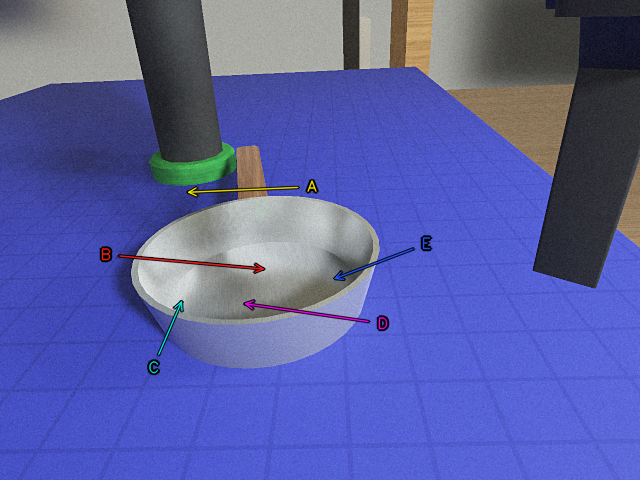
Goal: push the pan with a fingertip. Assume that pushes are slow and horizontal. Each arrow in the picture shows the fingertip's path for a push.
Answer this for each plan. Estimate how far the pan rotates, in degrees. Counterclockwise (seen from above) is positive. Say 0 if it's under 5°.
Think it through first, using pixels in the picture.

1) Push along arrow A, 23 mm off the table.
Center of mass: [261, 266]
Path: [298, 187] to [188, 192]
Looking along the push, its line passes 103 mm right of the center of mass.
Pushing on the right turns it counterclockwise.
Answer: 31
